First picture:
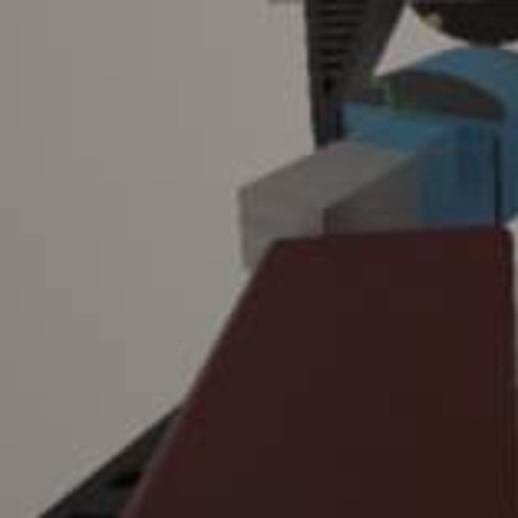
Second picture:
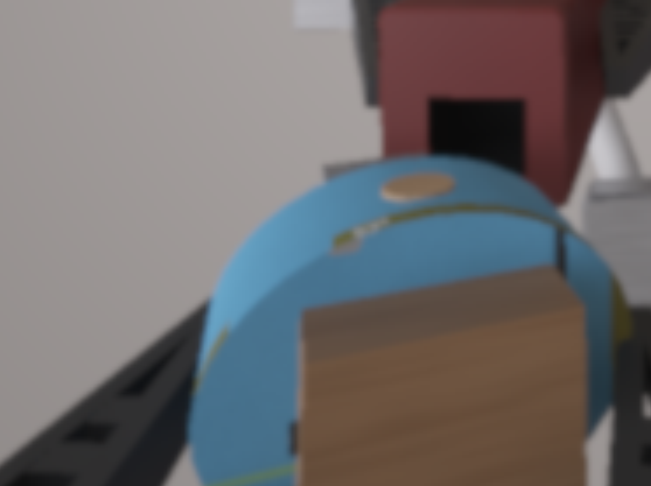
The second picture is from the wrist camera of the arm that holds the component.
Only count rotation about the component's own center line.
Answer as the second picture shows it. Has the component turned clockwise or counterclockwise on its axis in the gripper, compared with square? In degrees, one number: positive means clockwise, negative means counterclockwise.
0

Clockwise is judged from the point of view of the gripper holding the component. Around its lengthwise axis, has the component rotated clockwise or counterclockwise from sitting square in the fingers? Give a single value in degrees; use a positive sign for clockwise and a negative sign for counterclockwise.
0

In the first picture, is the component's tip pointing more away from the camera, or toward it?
toward

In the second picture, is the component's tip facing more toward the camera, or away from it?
away
